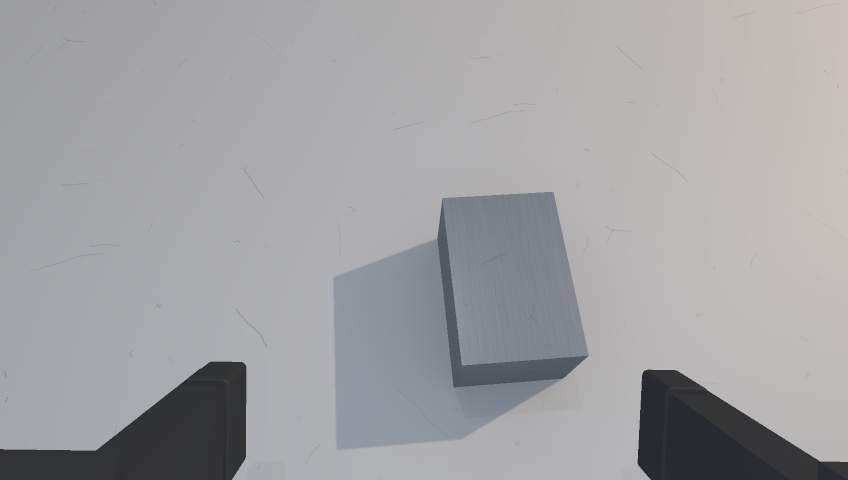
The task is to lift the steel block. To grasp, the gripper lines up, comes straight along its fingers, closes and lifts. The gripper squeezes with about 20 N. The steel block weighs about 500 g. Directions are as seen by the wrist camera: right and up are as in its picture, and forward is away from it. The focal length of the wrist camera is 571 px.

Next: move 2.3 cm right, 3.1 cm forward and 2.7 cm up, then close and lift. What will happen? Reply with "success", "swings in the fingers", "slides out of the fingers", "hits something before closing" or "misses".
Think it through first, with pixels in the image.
Open fingertips: [354, 293] and [676, 300]
Their height above the table: 3.1 cm
Way in: clear.
The fingers overlap it by 0.5 cm from their tips.
Width at the pads: 3.8 cm
Once gripped, the pads press on it about 10° from head-on.
Weight: about 500 g
Center of mass: [503, 289]
The pads can hold that.
Answer: success

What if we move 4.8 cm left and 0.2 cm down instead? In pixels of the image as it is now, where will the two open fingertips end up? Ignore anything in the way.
[54, 419] and [450, 425]

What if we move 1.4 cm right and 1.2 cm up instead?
[304, 362] and [695, 369]
